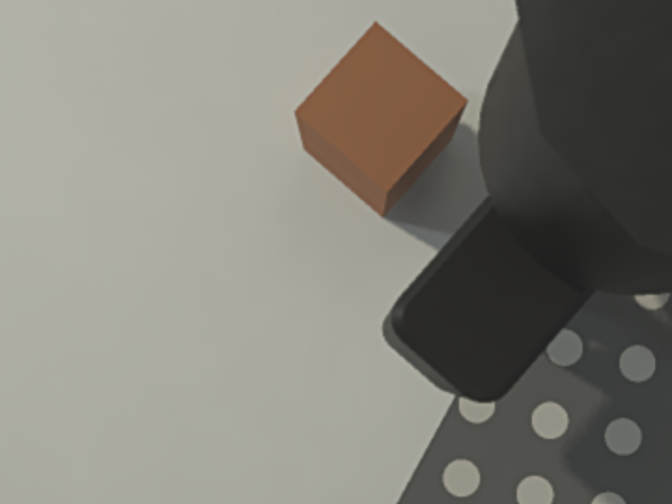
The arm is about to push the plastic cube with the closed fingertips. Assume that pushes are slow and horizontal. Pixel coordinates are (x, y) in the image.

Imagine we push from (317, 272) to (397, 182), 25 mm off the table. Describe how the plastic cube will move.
It slides, and turns counterclockwise by about 25° (seen from above).
